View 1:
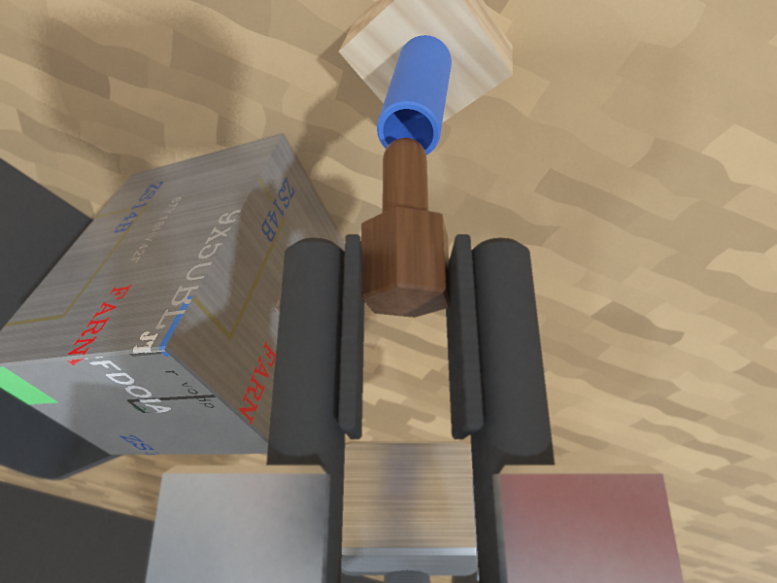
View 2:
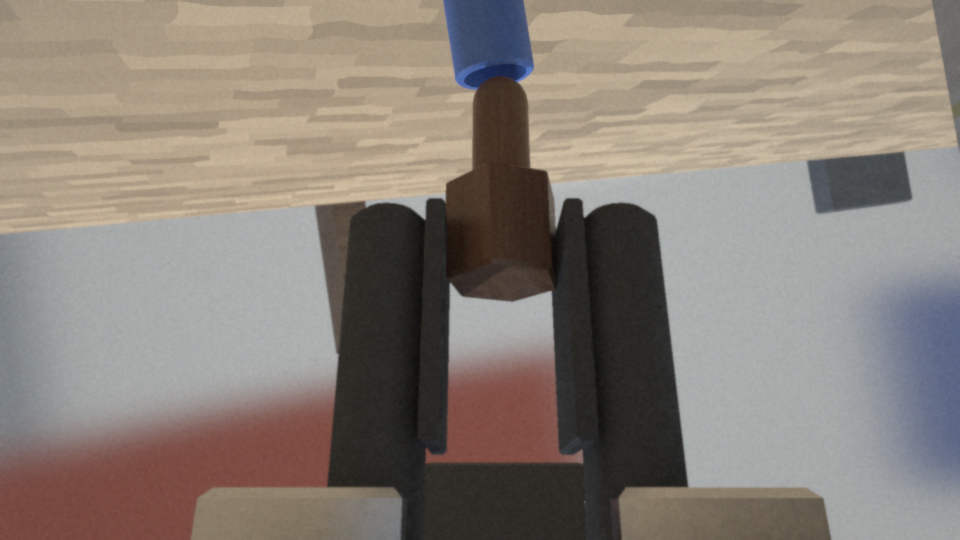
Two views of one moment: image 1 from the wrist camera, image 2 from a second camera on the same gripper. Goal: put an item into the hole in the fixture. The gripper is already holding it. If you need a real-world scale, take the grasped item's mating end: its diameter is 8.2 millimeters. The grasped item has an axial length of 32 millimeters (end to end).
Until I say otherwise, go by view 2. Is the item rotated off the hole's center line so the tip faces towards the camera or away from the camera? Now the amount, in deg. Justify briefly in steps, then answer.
If it were straight, the item would be seen about 72° from end-on
It's seen about 52° from end-on
Its back end leans 72 - 52 = 20° towards the camera, so its tip points away from the camera
So: away, 20°
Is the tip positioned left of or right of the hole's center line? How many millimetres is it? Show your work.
Tip at [499, 82], hole at [495, 76]
Gap along the axis ≈ 1.5 mm
Pushed straight in, it lands at [498, 72]
Its miss has a component of 3.8 px right
Scale that way ≈ 6.68 px/mm
Offset = 3.8 / 6.68 = 0.6 mm
So: right, 0.6 mm
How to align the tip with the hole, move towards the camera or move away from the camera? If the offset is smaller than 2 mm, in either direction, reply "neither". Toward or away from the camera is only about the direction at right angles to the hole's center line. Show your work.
View 2: tip at [499, 82], hole at [495, 76]
View 1: tip at [404, 143], hole at [408, 132]
Let g be the gap along the axis, d the offset away from view 2's camera, and s the offset to the right in view 2
s ≈ 0.6 mm
In view 2 it looks 1.0 mm out along the axis: 0.95 g + 0.32 d = 1.0
In view 1 it looks 1.9 mm out along the axis: 0.52 g - 0.82 d + 0.22 s = 1.9
Solving: g = 1.5 mm, d = -1.2 mm
So: neither
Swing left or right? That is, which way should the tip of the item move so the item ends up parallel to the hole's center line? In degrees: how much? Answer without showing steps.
left, 7°
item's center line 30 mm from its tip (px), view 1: [406, 292]
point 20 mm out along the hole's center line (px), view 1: [392, 198]
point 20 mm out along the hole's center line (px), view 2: [515, 206]
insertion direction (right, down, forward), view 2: [-0.15, -0.99, 0.03]
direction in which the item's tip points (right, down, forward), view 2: [0.00, -0.93, 0.37]
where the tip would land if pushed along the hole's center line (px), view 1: [405, 138]
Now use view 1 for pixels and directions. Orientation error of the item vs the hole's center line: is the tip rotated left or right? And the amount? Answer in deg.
left, 12°
